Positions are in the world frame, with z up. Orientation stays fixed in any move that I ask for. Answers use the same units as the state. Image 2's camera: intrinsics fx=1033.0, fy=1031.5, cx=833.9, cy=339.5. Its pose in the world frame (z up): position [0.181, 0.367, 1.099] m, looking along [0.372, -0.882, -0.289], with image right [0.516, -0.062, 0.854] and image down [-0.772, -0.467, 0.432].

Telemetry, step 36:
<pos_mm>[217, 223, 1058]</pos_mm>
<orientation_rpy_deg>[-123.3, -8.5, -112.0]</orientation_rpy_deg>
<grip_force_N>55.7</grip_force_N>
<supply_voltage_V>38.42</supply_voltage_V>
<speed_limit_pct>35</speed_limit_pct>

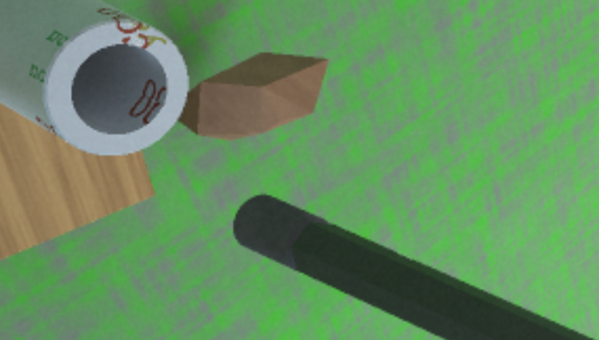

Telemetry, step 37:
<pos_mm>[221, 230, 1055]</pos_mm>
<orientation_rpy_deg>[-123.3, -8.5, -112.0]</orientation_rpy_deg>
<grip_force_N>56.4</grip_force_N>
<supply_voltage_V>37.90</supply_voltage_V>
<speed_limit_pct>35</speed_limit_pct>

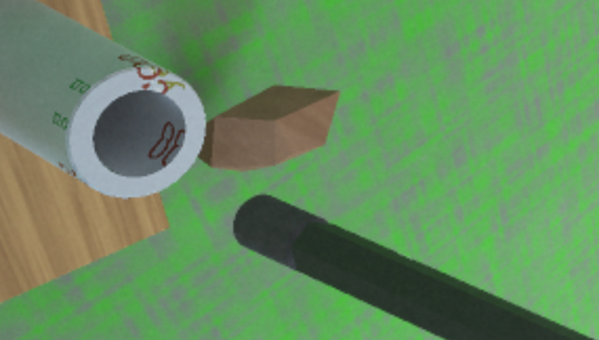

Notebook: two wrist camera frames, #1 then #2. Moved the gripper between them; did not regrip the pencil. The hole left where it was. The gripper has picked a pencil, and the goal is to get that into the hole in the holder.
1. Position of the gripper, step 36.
[217, 223, 1058]
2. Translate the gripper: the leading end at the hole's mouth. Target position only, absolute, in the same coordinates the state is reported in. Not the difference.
[224, 229, 1021]
